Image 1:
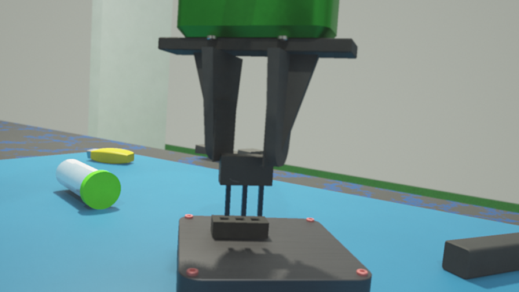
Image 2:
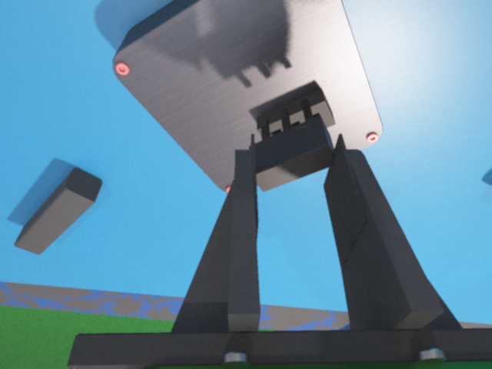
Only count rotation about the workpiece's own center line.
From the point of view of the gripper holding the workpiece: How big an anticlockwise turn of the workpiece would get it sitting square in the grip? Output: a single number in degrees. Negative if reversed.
-30.4
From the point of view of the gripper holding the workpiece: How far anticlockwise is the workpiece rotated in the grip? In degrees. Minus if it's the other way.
30.4
